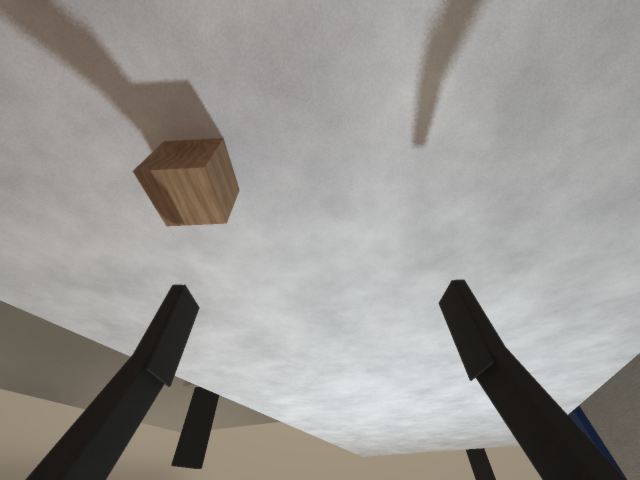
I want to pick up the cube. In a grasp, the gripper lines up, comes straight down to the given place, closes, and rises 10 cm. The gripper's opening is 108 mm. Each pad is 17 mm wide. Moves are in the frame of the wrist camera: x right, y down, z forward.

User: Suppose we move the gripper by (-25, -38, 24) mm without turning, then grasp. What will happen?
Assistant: It slips out as the fingers close.

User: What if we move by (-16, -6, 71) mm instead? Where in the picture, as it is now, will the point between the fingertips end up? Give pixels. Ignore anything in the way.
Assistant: (297, 264)
